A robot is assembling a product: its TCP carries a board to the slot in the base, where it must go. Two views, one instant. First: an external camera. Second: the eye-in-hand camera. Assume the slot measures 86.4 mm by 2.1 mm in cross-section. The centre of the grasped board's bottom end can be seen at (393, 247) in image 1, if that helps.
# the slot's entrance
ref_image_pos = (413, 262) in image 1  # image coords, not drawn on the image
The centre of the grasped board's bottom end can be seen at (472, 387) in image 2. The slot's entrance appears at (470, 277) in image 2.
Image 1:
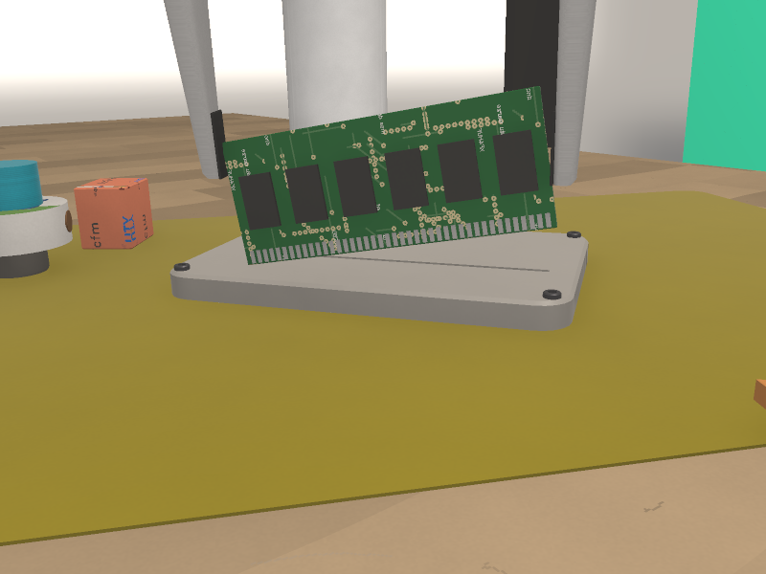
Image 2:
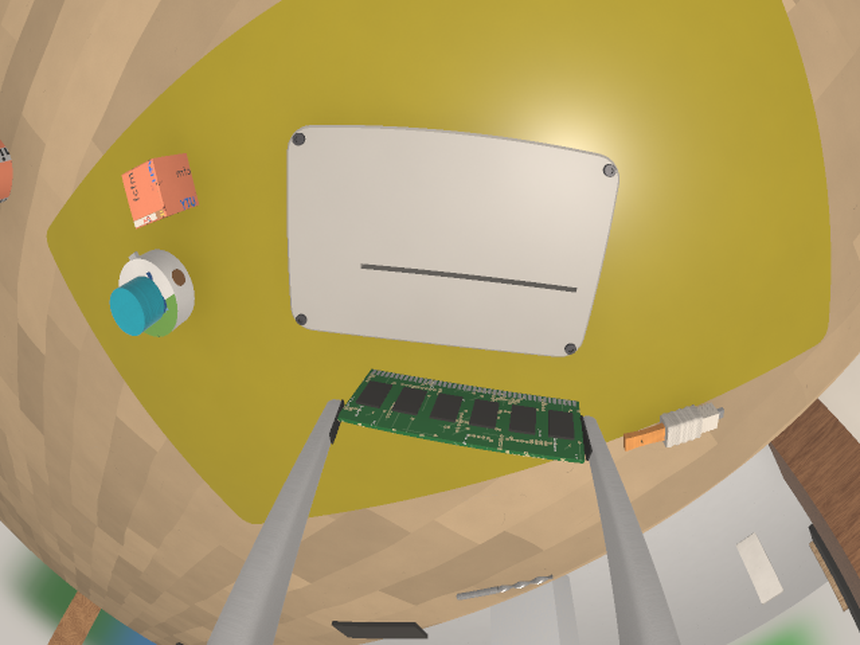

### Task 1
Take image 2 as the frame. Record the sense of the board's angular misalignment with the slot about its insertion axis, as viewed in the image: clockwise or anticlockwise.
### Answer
anticlockwise
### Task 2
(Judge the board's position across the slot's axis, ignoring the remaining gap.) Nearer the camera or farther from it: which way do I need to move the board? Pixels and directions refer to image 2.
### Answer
Nearer the camera.
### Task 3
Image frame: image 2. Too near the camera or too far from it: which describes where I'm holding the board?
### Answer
Too far from it.
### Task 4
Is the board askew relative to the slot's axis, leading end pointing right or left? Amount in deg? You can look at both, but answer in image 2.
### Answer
9.4° right
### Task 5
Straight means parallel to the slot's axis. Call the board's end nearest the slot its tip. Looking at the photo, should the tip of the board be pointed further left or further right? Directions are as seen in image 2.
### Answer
It should be pointed further left.
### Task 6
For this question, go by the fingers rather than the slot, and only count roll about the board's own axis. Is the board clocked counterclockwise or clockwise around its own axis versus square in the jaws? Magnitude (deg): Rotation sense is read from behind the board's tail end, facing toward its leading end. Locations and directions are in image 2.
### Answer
0.1° clockwise
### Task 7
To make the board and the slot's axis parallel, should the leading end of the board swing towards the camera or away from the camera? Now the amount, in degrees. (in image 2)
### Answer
1.9° towards
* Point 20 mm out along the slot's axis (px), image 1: (413, 201)
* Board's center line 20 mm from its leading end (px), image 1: (380, 172)
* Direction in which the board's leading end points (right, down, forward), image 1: [0.17, 0.96, 0.23]
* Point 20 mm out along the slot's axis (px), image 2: (471, 296)
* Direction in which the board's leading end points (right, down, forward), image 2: [0.22, -0.40, 0.89]
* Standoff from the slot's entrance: 15 mm
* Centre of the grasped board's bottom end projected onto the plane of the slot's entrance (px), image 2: (472, 367)
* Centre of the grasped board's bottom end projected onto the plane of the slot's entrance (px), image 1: (394, 300)
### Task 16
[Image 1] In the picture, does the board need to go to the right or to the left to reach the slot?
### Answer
It needs to go to the right.
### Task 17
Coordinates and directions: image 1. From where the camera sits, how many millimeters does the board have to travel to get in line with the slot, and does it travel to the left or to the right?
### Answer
6 mm, to the right
